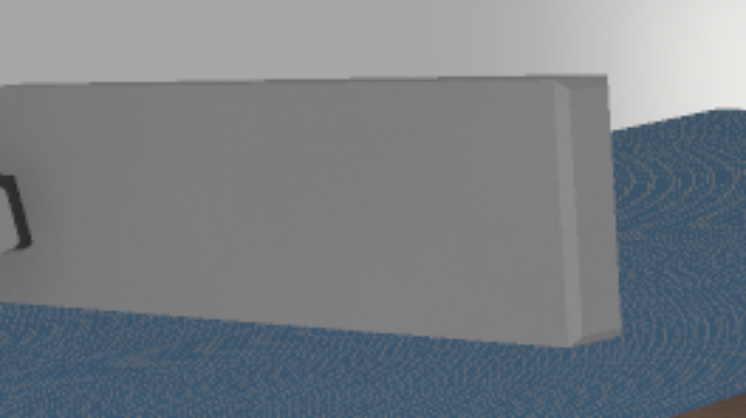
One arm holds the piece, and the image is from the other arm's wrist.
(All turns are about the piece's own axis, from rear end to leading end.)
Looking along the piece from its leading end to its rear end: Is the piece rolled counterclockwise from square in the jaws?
no
